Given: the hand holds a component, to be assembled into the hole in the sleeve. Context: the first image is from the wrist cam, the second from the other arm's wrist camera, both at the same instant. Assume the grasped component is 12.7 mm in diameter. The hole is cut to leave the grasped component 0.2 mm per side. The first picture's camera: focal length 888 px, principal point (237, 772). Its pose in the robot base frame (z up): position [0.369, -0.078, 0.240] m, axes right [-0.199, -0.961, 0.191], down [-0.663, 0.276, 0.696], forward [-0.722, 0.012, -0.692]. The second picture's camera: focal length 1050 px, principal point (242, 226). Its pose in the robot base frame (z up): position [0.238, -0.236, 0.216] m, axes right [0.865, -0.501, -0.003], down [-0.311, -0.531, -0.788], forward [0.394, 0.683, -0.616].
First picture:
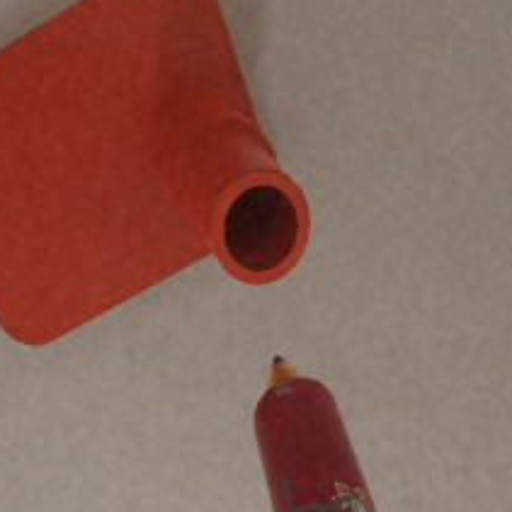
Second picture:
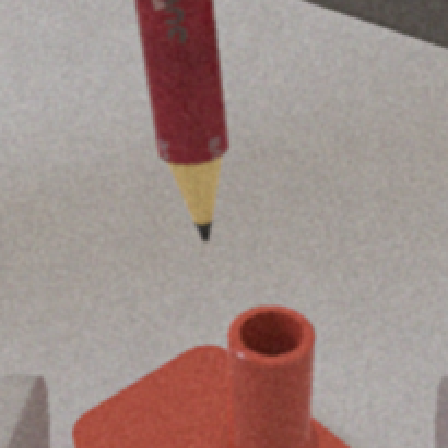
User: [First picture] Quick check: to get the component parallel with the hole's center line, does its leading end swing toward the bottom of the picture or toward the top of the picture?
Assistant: Down
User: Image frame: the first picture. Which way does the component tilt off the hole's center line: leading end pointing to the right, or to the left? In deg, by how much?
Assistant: Right, 5°
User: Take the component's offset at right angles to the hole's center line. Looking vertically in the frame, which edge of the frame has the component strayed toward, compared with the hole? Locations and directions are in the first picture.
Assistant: The bottom edge
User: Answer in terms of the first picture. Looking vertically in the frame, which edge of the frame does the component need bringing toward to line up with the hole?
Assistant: The top edge
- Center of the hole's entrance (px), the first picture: (261, 229)
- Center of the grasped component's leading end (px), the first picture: (277, 359)
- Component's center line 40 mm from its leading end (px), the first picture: (317, 491)
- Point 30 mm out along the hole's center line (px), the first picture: (302, 284)
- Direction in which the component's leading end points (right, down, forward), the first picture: [-0.10, -0.75, 0.66]
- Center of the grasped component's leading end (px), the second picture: (205, 240)
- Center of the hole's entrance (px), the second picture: (271, 333)
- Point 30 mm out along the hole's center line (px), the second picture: (273, 215)
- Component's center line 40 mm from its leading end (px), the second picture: (179, 42)
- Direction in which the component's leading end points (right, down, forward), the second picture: [0.09, 0.82, 0.56]
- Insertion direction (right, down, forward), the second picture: [0.00, 0.79, 0.62]
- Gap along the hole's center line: 25.5 mm
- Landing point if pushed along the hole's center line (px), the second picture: (208, 338)
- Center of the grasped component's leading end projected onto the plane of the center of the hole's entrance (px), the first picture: (246, 307)
